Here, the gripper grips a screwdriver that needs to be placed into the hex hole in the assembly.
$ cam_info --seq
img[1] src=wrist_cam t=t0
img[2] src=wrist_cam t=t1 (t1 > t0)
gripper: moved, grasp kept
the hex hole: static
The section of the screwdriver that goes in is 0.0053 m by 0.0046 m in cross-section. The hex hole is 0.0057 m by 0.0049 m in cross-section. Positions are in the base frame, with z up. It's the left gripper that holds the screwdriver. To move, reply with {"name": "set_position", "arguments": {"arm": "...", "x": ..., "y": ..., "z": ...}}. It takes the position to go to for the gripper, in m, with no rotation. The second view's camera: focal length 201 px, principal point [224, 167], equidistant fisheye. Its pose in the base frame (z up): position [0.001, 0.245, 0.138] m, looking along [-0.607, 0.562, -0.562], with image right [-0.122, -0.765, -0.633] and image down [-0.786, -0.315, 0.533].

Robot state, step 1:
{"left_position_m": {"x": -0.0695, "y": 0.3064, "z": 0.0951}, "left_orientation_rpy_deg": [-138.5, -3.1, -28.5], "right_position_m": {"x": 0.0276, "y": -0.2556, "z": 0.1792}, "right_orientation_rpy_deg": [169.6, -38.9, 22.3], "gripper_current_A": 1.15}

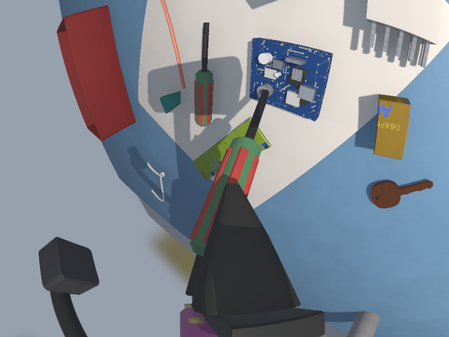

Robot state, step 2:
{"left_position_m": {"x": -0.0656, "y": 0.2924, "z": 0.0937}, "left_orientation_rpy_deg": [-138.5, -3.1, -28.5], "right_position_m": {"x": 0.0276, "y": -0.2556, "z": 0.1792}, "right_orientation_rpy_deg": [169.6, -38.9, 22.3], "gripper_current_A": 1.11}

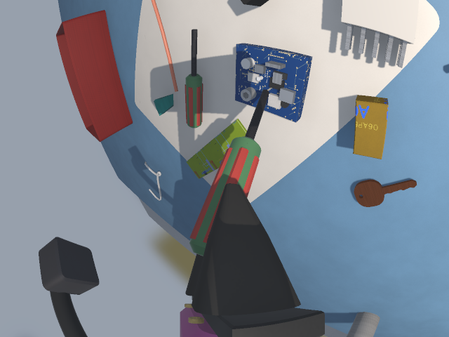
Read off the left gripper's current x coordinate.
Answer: -0.0656

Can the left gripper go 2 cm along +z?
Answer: {"name": "set_position", "arguments": {"arm": "left", "x": -0.0656, "y": 0.2924, "z": 0.1137}}

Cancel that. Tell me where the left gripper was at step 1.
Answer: {"x": -0.0695, "y": 0.3064, "z": 0.0951}

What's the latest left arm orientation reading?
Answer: [-138.5, -3.1, -28.5]
